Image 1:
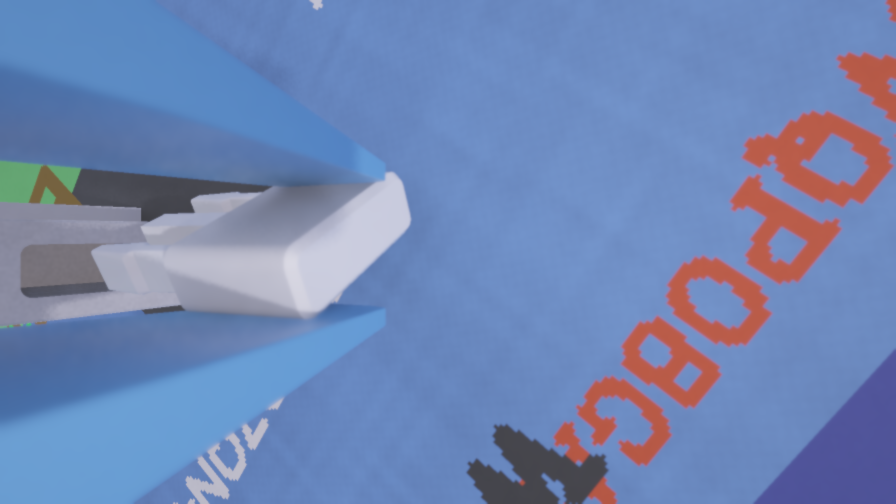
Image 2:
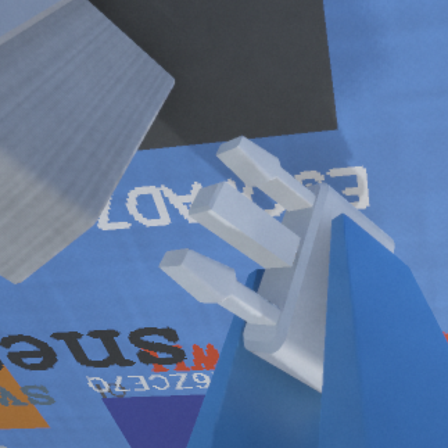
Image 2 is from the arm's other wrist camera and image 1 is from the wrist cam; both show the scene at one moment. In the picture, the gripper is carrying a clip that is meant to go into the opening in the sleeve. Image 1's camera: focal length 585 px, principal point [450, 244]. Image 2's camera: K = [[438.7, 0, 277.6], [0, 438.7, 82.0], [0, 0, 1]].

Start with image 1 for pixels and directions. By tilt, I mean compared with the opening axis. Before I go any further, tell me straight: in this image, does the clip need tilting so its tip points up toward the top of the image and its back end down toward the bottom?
Yes

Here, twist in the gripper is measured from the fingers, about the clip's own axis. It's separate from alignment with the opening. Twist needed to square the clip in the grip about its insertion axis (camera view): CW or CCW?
CW

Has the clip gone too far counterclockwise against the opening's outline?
Yes

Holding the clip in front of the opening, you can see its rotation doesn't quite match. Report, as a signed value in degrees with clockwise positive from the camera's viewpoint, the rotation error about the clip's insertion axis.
-25 degrees

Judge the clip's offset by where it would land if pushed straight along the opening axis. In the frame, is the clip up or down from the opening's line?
It's up from the line in the frame.

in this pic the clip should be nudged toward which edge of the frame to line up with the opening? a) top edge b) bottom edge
b

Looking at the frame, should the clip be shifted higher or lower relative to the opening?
Lower

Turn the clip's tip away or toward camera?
away

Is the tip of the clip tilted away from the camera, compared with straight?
No
